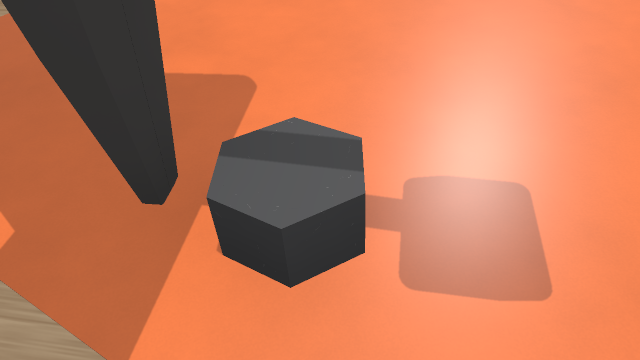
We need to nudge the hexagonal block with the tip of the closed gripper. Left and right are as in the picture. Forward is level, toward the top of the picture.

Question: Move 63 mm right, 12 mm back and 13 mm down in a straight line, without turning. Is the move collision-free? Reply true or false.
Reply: false
